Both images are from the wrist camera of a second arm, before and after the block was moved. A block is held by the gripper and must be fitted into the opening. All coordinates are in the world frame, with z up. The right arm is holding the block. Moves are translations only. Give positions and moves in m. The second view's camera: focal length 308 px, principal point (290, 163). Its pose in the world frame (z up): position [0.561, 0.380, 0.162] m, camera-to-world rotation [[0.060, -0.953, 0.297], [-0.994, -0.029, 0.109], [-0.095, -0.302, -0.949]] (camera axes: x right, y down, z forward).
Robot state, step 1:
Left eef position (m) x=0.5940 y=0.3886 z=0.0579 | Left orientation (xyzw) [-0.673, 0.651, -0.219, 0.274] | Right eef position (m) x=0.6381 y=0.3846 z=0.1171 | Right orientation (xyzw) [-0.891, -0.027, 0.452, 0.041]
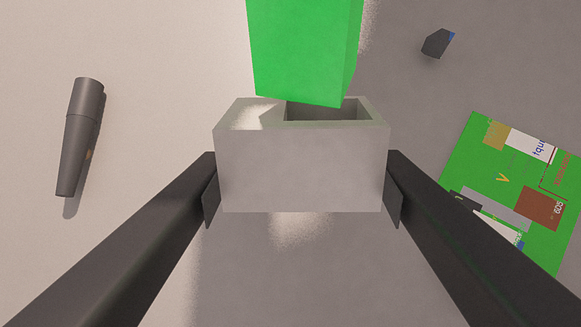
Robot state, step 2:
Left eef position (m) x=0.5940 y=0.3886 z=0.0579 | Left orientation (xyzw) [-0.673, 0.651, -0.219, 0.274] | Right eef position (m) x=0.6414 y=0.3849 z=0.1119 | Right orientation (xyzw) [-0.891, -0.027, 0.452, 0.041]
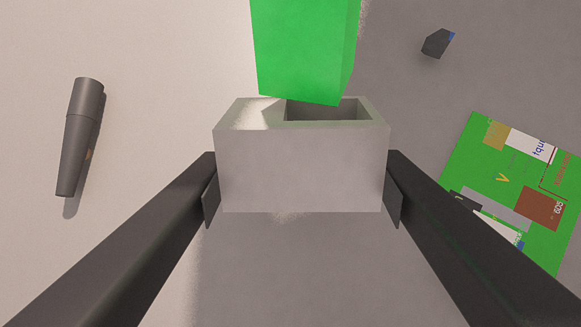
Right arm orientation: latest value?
[-0.891, -0.027, 0.452, 0.041]

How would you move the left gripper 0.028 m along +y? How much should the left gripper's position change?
x=0.0000 y=0.0280 z=0.0000
